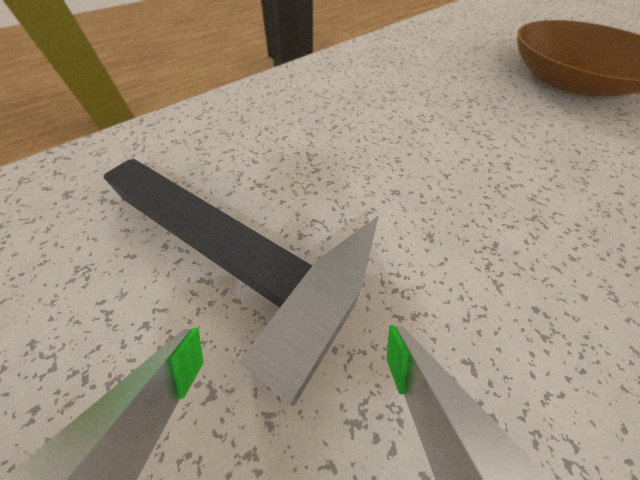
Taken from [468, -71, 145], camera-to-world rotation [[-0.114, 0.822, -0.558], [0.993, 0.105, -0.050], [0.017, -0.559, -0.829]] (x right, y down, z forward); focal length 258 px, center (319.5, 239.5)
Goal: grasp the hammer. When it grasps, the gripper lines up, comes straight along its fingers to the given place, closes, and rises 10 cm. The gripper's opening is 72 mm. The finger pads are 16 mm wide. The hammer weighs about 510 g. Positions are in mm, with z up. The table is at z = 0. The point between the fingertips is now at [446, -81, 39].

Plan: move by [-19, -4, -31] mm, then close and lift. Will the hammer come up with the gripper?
Yes.
